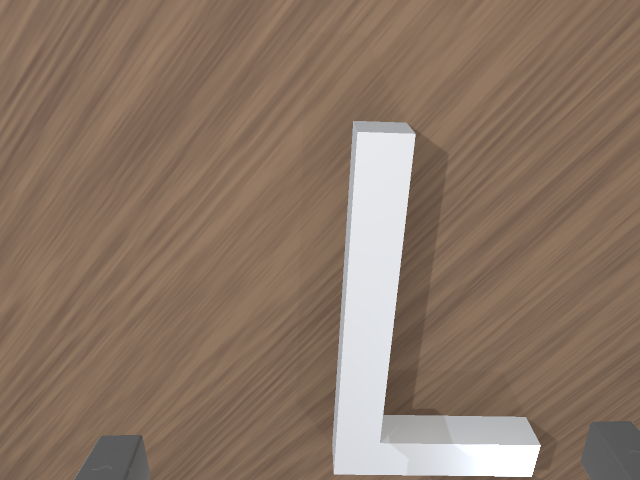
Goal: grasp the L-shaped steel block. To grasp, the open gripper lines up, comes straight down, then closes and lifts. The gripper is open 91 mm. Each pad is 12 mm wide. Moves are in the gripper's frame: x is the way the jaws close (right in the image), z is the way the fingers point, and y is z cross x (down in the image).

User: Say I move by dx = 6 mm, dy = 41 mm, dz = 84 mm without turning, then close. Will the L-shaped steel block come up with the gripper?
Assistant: Yes.

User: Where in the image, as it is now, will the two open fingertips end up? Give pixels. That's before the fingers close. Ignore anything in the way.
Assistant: [240, 362] and [475, 356]

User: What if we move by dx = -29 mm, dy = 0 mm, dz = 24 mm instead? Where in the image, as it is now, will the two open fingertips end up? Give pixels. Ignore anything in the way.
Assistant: [57, 382] and [424, 372]
